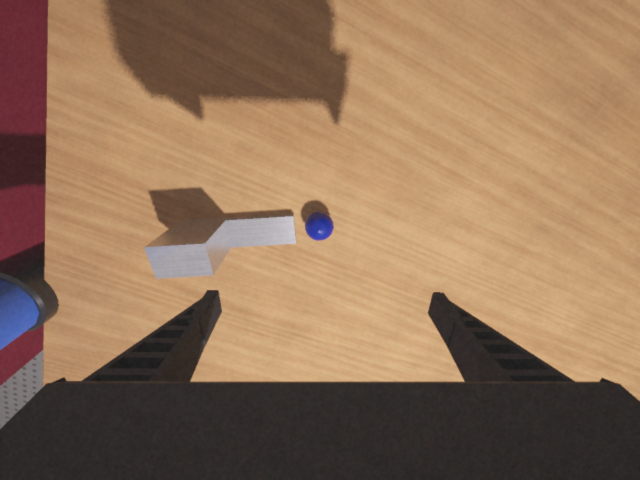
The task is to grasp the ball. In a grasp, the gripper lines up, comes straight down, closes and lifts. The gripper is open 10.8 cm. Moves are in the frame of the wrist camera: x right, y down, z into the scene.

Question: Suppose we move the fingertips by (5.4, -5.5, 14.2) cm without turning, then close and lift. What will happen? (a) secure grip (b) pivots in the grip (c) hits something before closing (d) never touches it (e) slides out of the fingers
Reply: c

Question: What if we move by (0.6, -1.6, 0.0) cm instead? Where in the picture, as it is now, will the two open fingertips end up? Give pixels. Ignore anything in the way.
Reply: (233, 269) and (441, 272)

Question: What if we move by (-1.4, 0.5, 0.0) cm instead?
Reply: (192, 310) and (402, 312)
